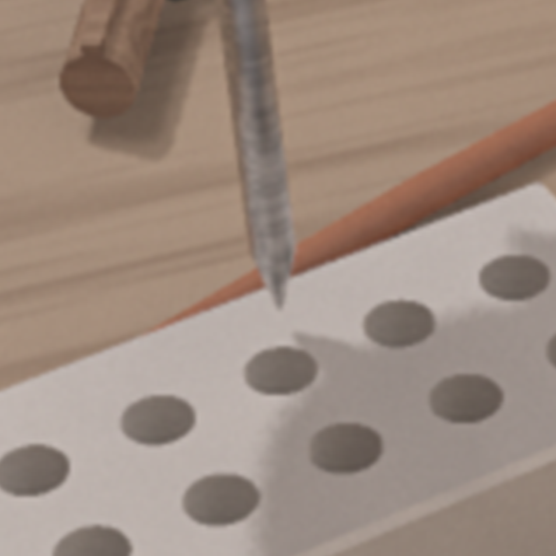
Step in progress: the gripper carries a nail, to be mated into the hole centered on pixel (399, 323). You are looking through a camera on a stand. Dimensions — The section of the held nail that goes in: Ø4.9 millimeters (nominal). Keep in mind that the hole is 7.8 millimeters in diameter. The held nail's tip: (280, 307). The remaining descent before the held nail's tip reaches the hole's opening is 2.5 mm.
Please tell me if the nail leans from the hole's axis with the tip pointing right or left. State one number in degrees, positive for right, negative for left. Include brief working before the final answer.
Tip at (280, 307)
30 mm back along its center line: (247, 49)
If it were straight, that would be at (248, 68)
The difference has a component of 0.2 px right
At about 10.31 px/mm, that's 0.2 / 10.31 = 0.0 mm
Its rear end leans asin(0.0 / 30) = 0° that way
Answer: 0
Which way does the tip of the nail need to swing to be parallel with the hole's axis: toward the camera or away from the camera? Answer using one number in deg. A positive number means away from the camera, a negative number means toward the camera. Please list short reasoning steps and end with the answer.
If it were straight, the nail would be seen about 51° from end-on
It's seen about 57° from end-on
Its rear end leans 57 - 51 = 6° away from the camera, so its tip points toward the camera
Answer: 6
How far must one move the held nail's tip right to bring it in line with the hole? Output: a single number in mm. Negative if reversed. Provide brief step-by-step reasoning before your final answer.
Tip at (280, 307), hole at (399, 323)
Gap along the axis ≈ 2.5 mm
Pushed straight in, it lands at (282, 325)
Its miss has a component of 116.4 px left
Scale that way ≈ 9.58 px/mm
Offset = 116.4 / 9.58 = 12.2 mm
Answer: 12.2
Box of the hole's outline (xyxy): [362, 299, 435, 347]
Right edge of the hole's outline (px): (436, 320)
